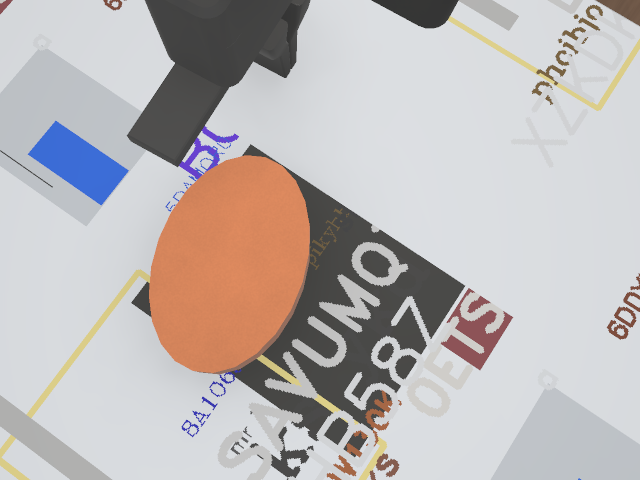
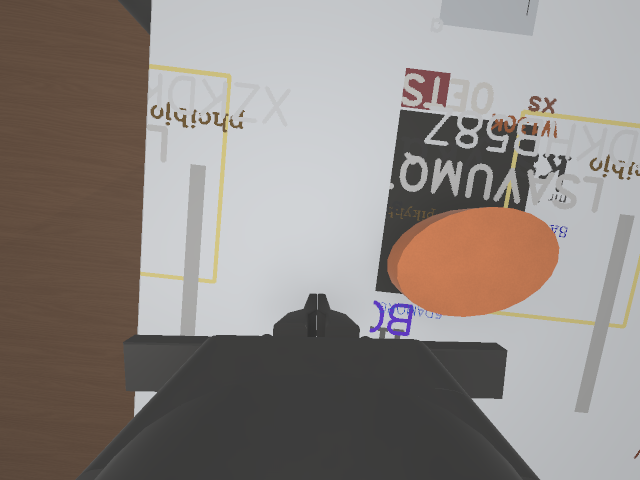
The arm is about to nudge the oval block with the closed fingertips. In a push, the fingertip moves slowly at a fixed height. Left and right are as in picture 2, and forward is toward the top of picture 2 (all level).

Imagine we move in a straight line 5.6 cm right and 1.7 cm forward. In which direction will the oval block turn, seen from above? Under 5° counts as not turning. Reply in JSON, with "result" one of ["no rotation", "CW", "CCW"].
{"result": "no rotation"}
